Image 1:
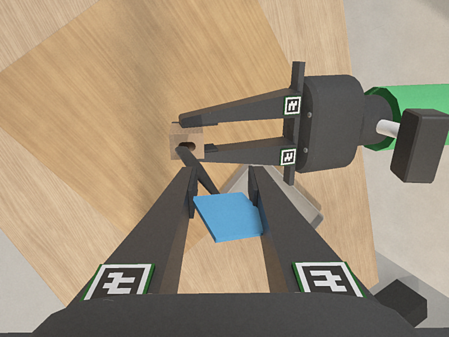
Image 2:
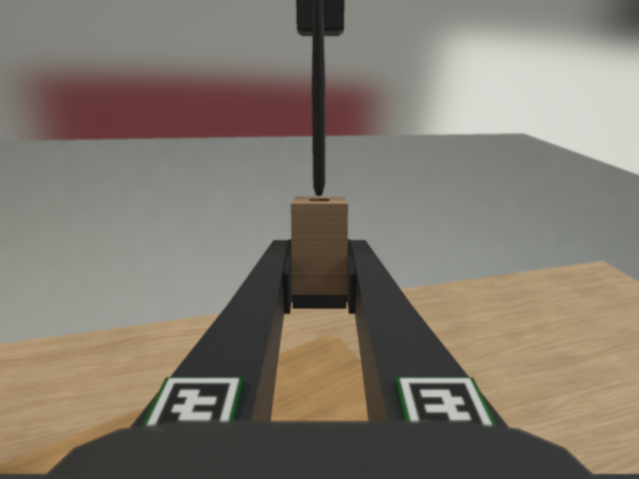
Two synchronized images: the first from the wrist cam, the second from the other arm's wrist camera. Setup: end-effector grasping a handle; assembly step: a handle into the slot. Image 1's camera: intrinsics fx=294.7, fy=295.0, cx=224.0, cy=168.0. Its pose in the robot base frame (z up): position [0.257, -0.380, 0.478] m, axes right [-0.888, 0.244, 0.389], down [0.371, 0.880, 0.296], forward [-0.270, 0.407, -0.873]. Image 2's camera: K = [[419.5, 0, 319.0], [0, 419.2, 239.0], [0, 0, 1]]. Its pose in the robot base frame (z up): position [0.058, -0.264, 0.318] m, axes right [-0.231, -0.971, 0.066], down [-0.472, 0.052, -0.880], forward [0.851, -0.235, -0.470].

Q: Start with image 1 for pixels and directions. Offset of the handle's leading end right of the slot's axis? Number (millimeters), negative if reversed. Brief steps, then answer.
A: Leading end at [180, 147], slot at [186, 146]
Gap along the axis ≈ 2.1 mm
Pushed straight in, it lands at [180, 147]
Its miss has a component of 6.7 px left
Scale that way ≈ 1.24 px/mm
Offset = 6.7 / 1.24 = 5.4 mm
Answer: -5.4

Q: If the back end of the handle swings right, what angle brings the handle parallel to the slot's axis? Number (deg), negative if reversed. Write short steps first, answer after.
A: Leading end at [180, 147]
50 mm back along its center line: [198, 171]
If it were straight, that would be at [177, 172]
The difference has a component of 20.2 px right
At about 1.54 px/mm, that's 20.2 / 1.54 = 13.1 mm
Its back end leans asin(13.1 / 50) = 15° that way, so its leading end points left
Answer: -15

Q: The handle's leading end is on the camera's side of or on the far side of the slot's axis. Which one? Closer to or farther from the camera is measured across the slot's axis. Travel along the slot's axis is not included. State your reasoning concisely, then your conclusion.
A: Image 1: leading end at [180, 147], slot at [186, 146]
Image 2: leading end at [319, 193], slot at [319, 199]
Let g be the gap along the axis, d the offset away from image 1's camera, and s the offset to the right in image 1
s ≈ -5.4 mm
In image 1 it looks 1.1 mm out along the axis: 0.32 g + 0.95 d + 0.03 s = 1.1
In image 2 it looks 2.7 mm out along the axis: 0.99 g + 0.01 d - 0.1 s = 2.7
Solving: g = 2.2 mm, d = 0.6 mm
Answer: Far side

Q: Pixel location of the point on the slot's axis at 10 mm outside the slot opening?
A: [186, 150]

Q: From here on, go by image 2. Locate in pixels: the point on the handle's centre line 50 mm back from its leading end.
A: [318, 65]

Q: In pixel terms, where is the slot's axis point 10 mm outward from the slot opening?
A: [319, 175]

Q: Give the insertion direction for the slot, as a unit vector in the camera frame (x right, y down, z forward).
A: [0.00, 0.98, 0.20]

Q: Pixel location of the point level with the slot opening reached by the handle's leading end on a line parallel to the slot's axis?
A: [319, 198]

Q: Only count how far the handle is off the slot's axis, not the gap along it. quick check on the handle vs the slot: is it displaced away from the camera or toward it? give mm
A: away from the camera, 5.4 mm
